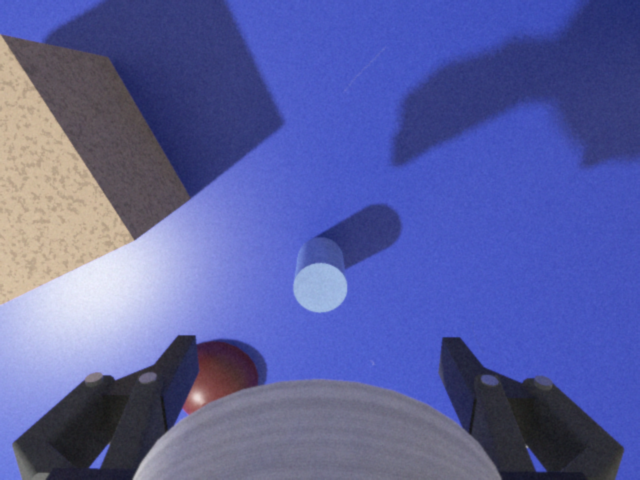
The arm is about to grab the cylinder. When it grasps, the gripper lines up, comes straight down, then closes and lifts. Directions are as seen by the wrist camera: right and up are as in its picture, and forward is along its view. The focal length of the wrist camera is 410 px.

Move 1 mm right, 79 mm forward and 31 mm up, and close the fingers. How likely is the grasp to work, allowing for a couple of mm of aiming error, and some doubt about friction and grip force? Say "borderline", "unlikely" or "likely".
likely

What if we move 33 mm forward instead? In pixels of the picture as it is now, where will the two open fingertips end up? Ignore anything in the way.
[220, 332] and [417, 333]

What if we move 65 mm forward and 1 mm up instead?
[235, 315] and [402, 316]
